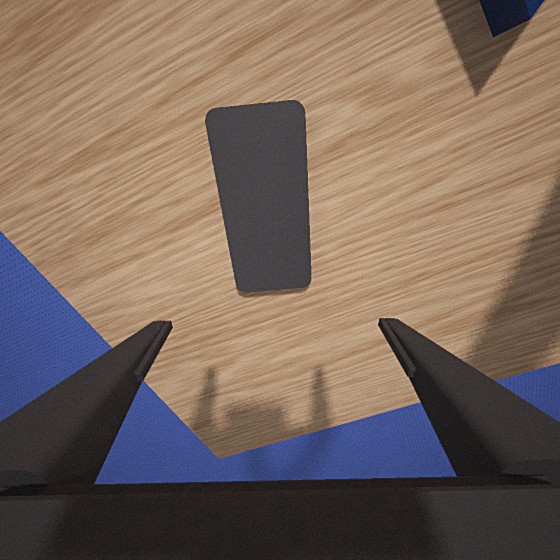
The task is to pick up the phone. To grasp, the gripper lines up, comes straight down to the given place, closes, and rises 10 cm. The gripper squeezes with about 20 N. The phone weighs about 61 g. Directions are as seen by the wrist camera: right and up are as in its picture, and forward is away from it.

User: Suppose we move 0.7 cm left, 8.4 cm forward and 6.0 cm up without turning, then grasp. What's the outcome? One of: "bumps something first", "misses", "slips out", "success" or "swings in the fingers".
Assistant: success

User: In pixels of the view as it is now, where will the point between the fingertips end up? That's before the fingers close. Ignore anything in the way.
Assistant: [268, 231]

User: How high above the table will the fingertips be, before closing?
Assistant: 0.5 cm

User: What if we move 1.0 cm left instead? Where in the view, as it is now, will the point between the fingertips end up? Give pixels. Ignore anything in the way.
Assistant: [254, 322]

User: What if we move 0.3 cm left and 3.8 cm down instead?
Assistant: [269, 400]
